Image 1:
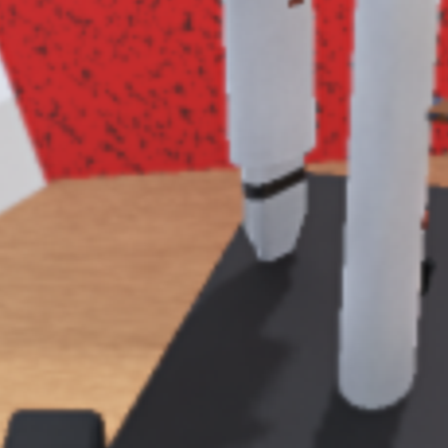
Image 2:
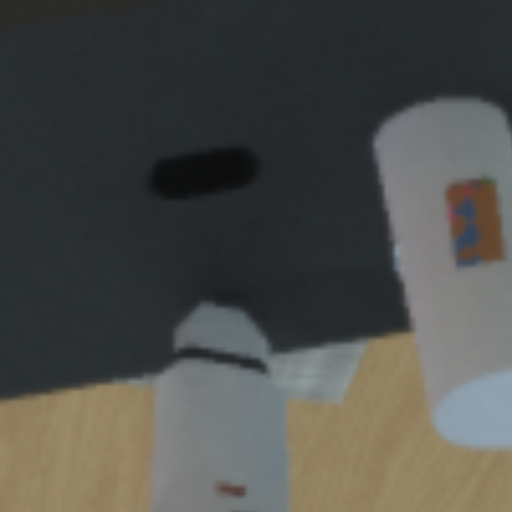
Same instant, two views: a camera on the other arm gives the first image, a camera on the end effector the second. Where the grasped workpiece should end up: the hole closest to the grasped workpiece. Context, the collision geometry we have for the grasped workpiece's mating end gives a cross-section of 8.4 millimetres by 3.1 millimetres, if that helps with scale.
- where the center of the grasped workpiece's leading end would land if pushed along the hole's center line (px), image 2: (221, 313)
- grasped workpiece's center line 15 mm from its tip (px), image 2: (220, 423)
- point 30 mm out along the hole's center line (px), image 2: (213, 379)
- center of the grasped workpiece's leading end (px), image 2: (221, 314)
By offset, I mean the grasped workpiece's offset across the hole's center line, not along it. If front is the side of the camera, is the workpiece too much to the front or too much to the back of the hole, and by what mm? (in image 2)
Too much to the back, 14.0 mm.
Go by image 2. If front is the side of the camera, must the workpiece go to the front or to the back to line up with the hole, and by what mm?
To the front, 14.0 mm.
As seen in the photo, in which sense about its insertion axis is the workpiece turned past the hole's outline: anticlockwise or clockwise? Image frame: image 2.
clockwise
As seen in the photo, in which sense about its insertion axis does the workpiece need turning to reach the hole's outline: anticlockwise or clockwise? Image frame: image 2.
anticlockwise
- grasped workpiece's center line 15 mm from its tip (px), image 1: (272, 113)
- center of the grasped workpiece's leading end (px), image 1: (276, 253)
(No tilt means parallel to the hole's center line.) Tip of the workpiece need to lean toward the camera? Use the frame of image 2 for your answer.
No
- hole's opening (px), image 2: (204, 176)
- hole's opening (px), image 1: (408, 275)
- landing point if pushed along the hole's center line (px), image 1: (276, 255)
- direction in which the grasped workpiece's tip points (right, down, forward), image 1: [0.01, 0.92, 0.39]
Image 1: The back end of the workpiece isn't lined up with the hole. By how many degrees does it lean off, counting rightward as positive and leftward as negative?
-3°
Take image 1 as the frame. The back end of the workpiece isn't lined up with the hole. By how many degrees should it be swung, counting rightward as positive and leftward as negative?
+3°
